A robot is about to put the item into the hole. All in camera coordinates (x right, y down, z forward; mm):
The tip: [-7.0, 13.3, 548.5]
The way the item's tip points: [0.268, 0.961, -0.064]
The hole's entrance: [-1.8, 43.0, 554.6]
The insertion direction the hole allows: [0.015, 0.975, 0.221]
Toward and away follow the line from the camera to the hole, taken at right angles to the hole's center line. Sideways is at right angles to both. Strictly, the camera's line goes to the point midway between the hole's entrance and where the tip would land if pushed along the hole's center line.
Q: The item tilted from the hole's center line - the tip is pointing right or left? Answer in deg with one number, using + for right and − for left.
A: 15

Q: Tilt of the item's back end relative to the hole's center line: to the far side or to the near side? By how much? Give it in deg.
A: 17 degrees to the far side

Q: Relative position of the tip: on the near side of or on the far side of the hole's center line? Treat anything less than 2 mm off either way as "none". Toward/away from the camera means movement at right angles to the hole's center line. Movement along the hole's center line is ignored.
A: none

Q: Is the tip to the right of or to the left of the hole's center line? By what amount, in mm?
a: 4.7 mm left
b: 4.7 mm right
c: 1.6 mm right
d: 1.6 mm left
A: a
